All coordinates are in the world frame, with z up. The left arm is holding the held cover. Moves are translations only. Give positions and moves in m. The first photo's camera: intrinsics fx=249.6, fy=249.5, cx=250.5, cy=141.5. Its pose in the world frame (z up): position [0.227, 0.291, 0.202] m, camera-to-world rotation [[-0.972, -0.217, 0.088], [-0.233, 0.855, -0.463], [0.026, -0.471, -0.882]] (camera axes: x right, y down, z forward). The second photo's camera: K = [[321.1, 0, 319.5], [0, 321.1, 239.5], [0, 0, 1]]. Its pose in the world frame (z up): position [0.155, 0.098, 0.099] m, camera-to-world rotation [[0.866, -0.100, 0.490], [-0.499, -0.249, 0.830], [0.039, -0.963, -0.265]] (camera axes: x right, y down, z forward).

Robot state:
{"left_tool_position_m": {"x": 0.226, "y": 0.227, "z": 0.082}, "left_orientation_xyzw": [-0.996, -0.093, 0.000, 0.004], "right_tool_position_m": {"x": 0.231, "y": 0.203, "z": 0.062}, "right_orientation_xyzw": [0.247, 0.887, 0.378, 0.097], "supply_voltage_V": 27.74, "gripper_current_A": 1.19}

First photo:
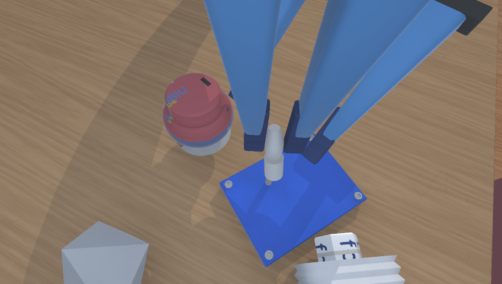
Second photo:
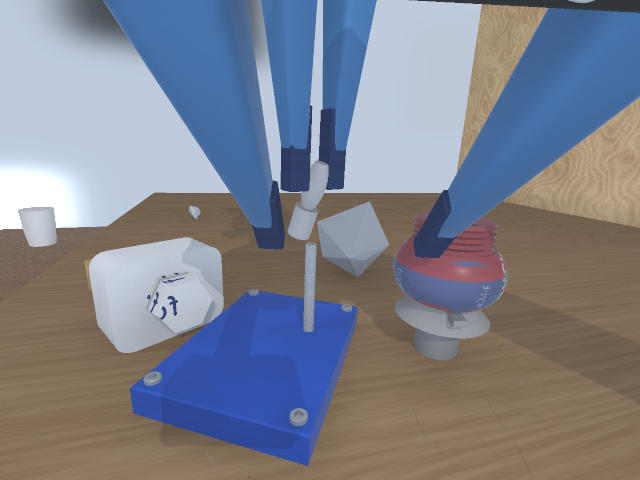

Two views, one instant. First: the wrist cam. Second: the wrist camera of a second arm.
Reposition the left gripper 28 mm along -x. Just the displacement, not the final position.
{"x": -0.028, "y": 0.000, "z": 0.000}
